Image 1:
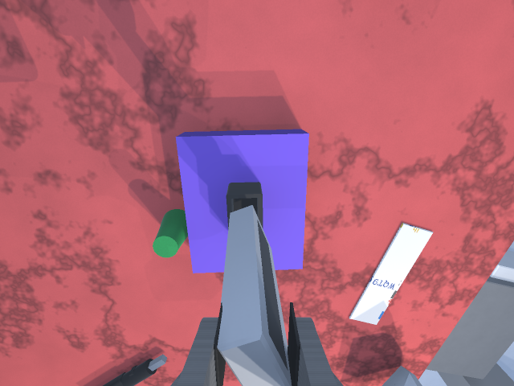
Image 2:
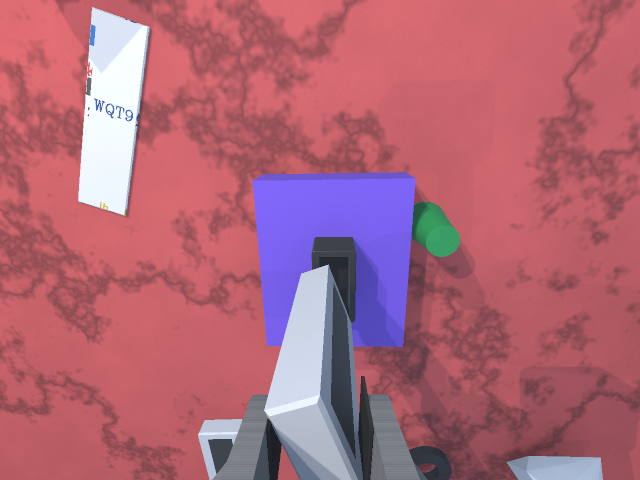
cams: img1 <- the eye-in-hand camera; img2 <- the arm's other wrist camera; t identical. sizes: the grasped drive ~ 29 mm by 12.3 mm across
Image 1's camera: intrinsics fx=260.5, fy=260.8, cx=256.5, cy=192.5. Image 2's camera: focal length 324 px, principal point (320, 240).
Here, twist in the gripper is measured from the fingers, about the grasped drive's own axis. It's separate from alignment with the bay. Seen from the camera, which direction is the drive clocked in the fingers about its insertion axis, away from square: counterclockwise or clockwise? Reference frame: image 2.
counterclockwise

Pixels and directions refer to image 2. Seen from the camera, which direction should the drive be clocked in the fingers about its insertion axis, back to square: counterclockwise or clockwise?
clockwise

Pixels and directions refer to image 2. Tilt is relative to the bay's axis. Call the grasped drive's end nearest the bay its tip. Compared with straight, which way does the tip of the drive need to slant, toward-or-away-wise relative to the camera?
Toward the camera

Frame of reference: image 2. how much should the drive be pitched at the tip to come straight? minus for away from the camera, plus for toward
+2.6°

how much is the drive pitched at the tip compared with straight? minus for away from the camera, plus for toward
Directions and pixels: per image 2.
-2.6°

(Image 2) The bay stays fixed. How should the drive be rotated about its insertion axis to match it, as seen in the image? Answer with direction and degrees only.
clockwise 19.6 degrees

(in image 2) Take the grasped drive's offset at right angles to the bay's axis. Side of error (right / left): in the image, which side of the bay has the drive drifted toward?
Left
